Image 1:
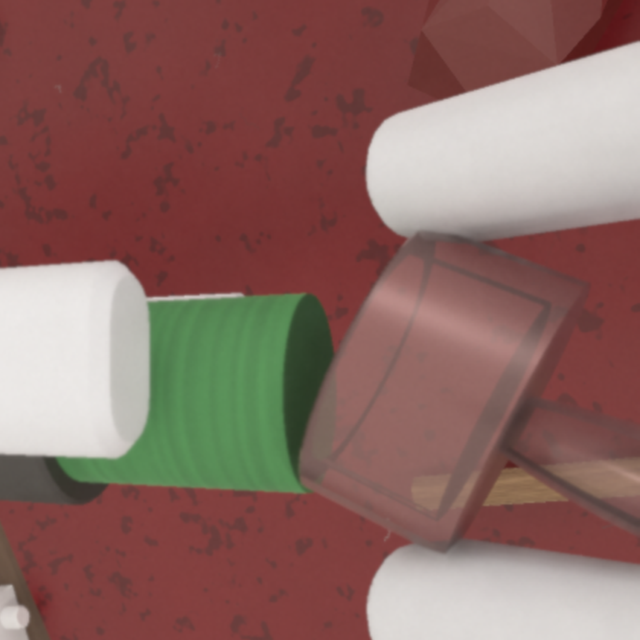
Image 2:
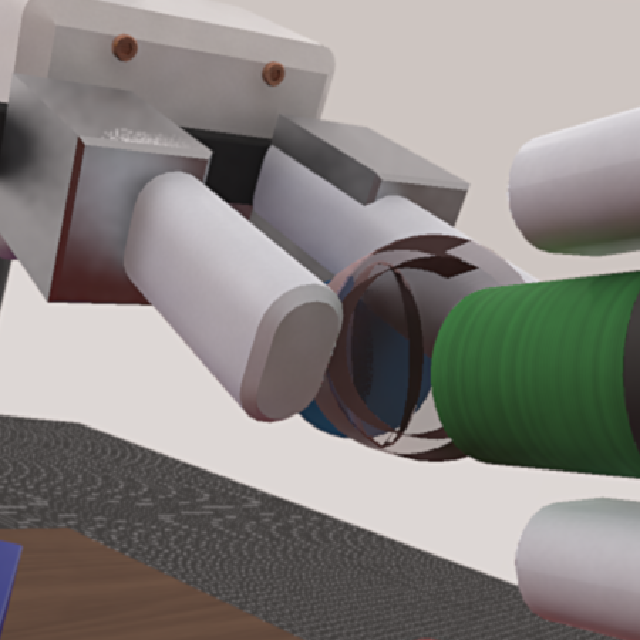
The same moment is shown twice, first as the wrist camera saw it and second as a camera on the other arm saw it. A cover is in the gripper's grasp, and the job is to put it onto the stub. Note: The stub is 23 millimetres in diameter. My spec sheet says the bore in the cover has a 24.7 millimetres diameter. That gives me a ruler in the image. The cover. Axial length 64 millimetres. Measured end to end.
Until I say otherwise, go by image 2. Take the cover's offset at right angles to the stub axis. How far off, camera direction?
3.6 mm too close to the camera.
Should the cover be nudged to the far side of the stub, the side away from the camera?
Yes
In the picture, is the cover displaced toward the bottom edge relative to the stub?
No
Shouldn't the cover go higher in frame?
No
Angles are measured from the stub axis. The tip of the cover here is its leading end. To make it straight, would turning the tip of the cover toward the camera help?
No
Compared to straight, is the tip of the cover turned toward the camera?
Yes
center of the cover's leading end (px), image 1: (369, 359)
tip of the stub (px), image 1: (311, 393)
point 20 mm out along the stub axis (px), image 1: (502, 393)
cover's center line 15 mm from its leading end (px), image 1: (507, 420)
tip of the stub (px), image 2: (497, 376)
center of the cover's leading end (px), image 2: (436, 347)
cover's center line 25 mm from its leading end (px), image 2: (387, 353)
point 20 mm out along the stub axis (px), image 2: (395, 376)
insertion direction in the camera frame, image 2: [0.50, -0.01, -0.87]
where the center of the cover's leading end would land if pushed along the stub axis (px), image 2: (476, 345)
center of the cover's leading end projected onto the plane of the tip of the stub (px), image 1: (302, 360)
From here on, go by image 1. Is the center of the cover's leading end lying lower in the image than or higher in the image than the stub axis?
higher
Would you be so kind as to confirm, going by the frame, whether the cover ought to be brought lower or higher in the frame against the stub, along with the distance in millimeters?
Lower, 3.8 mm
